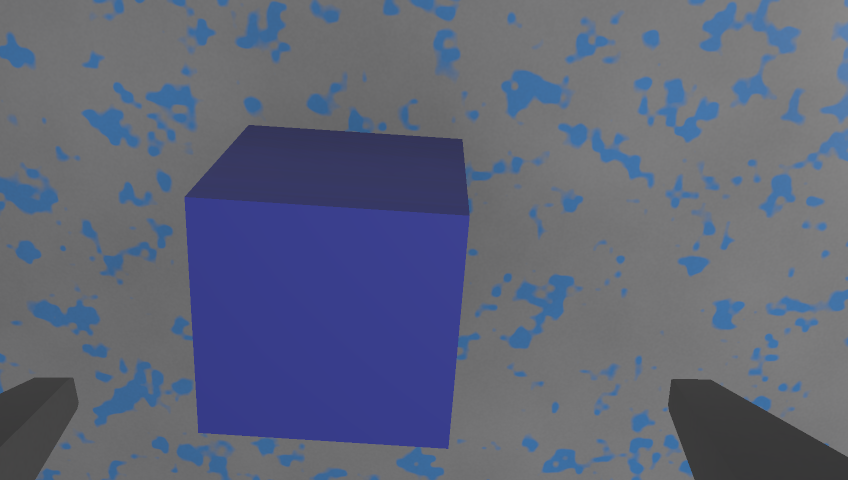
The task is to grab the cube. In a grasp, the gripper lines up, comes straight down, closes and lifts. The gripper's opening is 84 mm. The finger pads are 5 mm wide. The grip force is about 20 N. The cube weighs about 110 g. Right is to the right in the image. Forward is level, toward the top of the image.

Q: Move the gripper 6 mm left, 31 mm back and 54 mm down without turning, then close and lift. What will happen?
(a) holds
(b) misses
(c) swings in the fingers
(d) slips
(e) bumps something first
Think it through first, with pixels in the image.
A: Open fingertips: (176, 372) and (556, 373)
Their height above the table: 29 mm
Way in: clear.
The fingers overlap it by 21 mm from their tips.
Width at the pads: 49 mm
Once gripped, the pads press on it head-on.
Weight: about 110 g
Center of mass: (340, 274), 24 mm horizontally from the middle of where it's gripped
The pads can hold that.
Answer: a
